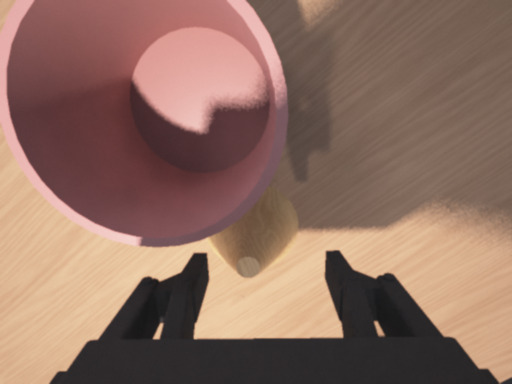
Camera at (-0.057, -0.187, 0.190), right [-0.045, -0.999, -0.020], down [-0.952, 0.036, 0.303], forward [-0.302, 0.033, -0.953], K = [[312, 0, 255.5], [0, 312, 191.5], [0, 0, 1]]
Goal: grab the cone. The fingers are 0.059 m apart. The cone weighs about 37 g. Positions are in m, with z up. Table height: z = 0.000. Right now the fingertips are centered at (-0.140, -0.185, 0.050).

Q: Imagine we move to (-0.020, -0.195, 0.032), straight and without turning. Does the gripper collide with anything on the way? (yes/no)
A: yes

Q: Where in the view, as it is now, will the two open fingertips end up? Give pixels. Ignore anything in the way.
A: (213, 8) and (346, 3)
